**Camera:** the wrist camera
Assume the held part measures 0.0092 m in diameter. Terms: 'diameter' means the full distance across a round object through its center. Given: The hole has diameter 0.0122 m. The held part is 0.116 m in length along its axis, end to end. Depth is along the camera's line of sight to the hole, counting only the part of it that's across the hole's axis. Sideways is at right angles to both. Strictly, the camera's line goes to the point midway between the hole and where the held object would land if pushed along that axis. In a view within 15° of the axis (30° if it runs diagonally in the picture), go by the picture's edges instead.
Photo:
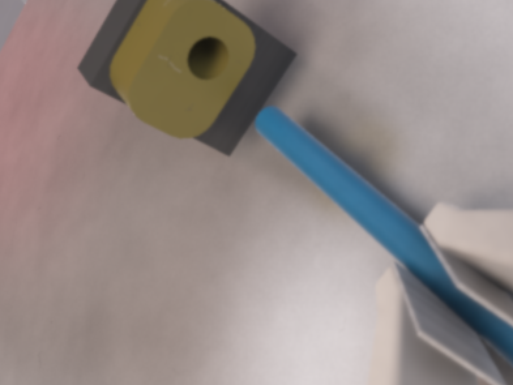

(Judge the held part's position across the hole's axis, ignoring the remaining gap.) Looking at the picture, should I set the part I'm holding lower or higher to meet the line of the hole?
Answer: higher
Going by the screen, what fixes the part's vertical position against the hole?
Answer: Bring it higher
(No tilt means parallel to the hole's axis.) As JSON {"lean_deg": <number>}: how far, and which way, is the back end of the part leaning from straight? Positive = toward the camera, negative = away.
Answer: {"lean_deg": -3}
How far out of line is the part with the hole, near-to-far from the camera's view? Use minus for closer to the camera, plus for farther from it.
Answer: +21.0 mm
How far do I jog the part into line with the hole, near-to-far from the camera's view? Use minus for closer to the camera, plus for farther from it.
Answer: -21.0 mm
